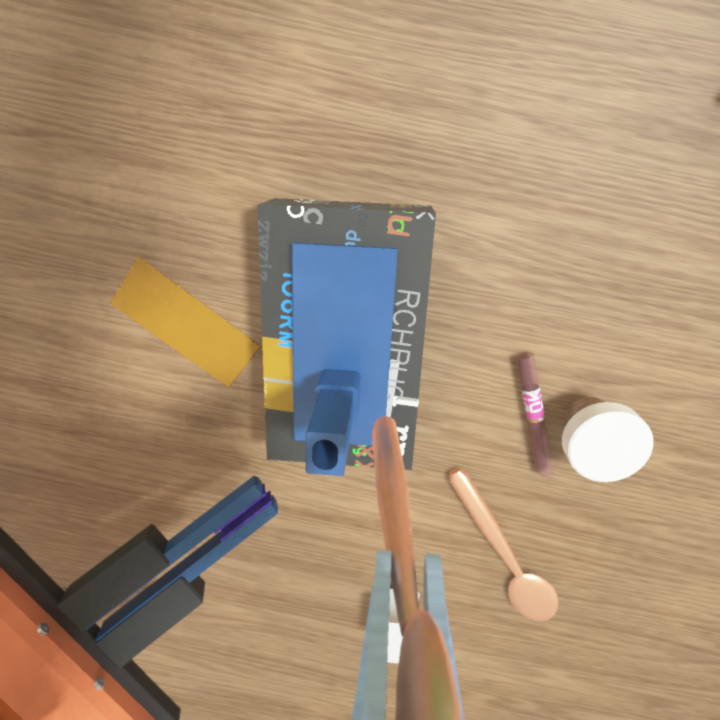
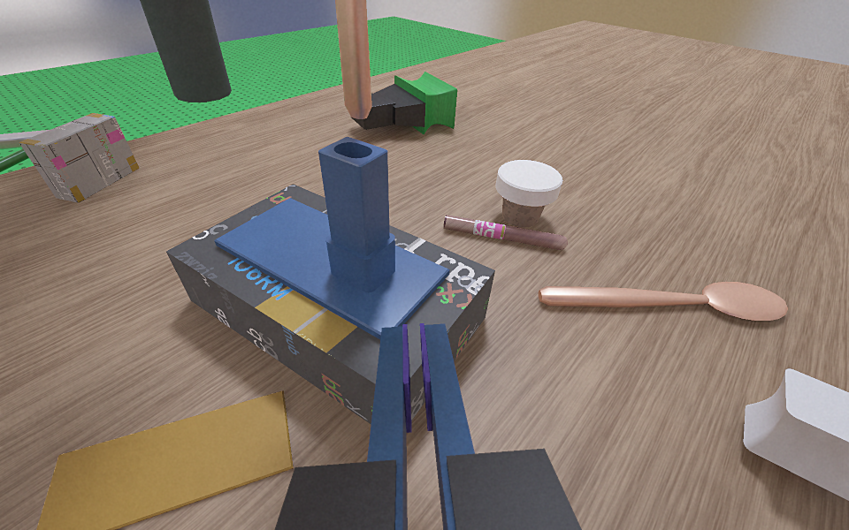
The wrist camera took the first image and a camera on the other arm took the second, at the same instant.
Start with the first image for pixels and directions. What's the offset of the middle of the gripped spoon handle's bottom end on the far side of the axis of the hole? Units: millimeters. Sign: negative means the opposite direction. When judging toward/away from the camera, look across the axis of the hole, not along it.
-16.6

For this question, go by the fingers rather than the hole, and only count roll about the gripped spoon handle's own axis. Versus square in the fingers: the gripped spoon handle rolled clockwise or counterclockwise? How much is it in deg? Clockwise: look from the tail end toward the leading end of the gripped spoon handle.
clockwise, 11 degrees

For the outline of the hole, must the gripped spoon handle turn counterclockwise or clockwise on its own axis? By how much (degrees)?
counterclockwise, 9 degrees

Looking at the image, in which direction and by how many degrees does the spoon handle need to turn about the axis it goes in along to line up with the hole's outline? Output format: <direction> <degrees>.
counterclockwise 9

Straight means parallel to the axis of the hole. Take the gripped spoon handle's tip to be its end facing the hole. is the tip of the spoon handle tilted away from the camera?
yes

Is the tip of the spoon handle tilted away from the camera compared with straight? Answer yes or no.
yes

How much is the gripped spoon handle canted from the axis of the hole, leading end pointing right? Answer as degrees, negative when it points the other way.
-4
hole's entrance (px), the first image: (325, 455)
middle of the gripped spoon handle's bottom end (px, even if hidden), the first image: (383, 425)
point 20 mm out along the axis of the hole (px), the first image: (316, 488)
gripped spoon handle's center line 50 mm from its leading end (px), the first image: (394, 511)
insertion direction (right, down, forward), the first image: [0.07, -0.37, 0.93]
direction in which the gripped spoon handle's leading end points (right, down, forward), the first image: [-0.02, -0.31, 0.95]
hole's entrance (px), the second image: (353, 150)
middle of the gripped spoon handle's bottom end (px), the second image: (359, 116)
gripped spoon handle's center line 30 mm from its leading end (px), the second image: (352, 22)
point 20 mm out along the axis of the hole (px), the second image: (347, 85)
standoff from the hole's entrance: 1.2 mm
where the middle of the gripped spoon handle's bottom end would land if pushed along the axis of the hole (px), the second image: (359, 120)
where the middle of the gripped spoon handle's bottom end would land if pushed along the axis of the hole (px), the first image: (383, 423)

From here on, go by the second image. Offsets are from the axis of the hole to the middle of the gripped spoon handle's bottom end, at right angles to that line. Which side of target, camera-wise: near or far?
Far.
